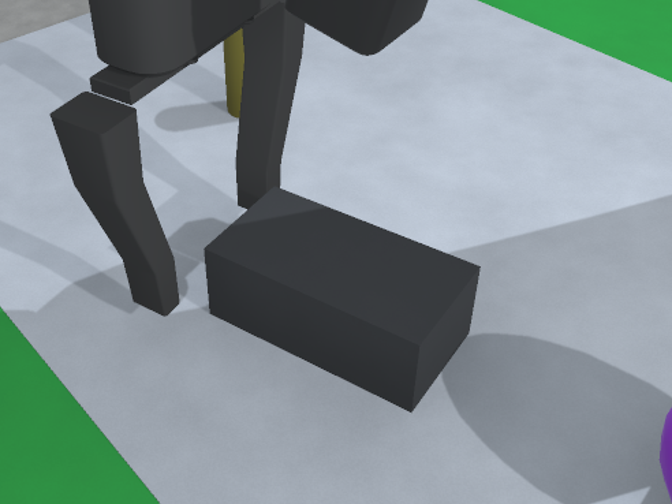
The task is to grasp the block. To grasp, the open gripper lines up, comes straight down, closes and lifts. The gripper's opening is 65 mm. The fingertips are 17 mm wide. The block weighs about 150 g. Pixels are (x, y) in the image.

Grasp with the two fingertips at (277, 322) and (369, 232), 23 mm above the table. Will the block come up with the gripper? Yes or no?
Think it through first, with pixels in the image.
Way in: clear.
The fingers overlap it by 13 mm from their tips.
Width at the pads: 49 mm
Once gripped, the pads press on it head-on.
Weight: about 150 g
Center of mass: (338, 291), 6 mm horizontally from the middle of where it's gripped
The pads can hold that.
Answer: Yes
